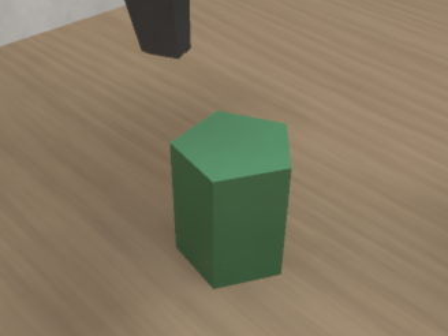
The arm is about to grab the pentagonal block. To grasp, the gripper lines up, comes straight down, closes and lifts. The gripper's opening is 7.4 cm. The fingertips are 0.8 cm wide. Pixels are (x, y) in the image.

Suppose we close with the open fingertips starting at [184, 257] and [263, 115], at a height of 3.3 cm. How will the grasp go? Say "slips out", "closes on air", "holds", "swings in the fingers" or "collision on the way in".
holds
